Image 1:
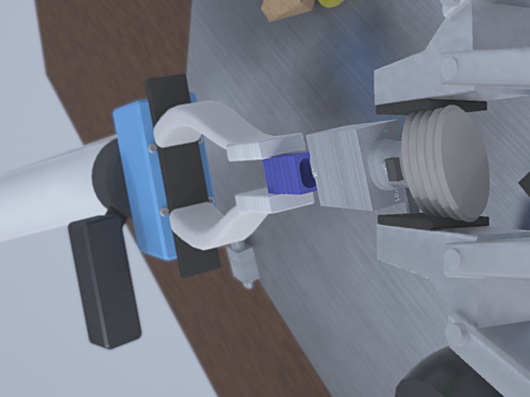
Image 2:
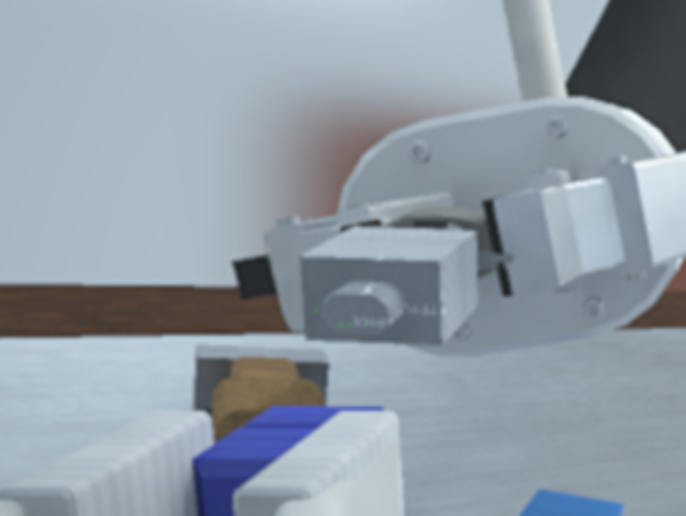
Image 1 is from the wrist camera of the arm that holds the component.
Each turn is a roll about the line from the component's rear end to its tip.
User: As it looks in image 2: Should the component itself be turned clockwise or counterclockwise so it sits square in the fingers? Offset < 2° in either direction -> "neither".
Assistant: counterclockwise

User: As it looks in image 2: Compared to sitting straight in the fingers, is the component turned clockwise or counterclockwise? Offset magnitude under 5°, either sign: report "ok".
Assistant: clockwise

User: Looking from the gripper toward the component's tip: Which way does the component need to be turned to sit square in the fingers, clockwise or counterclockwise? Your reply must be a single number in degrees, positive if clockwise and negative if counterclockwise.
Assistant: +12

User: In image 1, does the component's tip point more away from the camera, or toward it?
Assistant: away

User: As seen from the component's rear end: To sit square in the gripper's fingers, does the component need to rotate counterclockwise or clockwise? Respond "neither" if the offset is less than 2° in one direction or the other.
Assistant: clockwise
